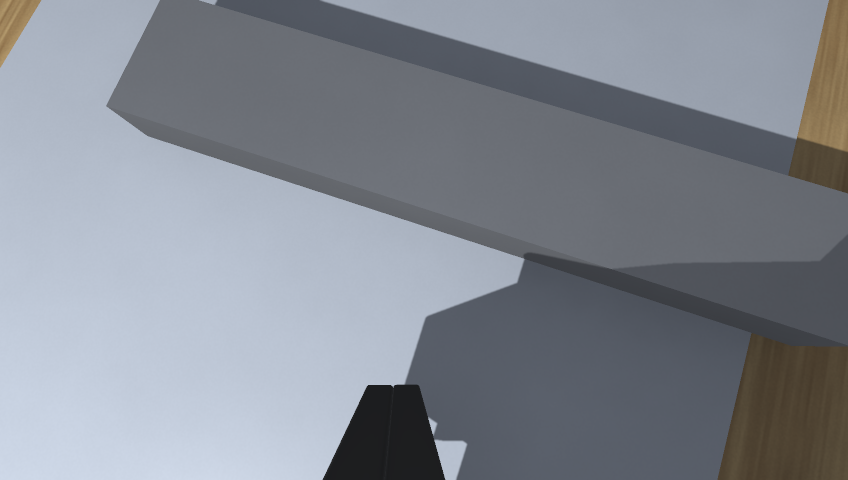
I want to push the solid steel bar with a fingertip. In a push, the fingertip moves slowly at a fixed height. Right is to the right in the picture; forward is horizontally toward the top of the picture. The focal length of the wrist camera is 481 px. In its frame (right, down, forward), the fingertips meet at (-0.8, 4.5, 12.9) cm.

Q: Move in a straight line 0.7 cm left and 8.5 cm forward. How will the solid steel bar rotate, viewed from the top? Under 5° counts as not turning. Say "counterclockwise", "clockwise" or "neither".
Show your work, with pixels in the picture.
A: The push goes from (394, 405) to (374, 113).
In the picture, it goes mostly up.
The center of mass is at (473, 165). Projected to the push's height, it's at (475, 159).
The push's line passes left of the center of mass.
Pushing up, left of the center of mass, turns it clockwise.
Answer: clockwise
